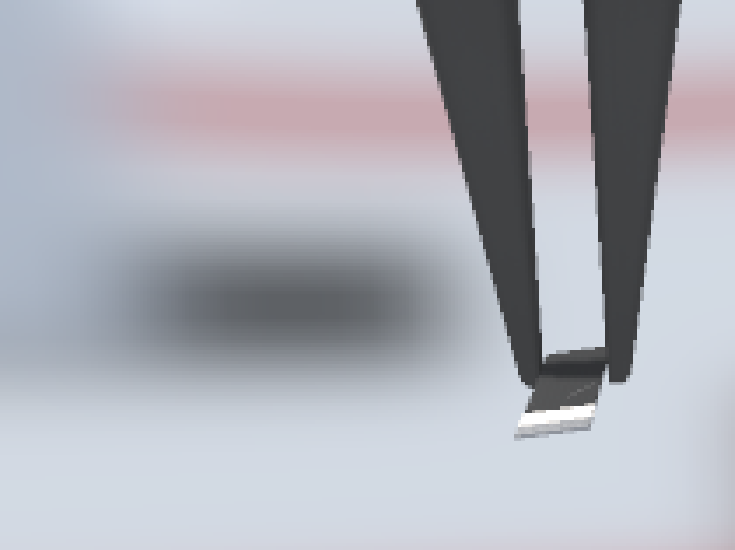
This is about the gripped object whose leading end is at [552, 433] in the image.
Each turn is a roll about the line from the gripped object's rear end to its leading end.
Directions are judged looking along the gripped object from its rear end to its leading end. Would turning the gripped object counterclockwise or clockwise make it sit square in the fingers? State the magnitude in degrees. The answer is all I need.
Counterclockwise, 5 deg

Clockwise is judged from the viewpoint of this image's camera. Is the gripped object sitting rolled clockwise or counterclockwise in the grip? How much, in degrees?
Counterclockwise, 5 deg

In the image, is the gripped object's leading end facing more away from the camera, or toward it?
Toward
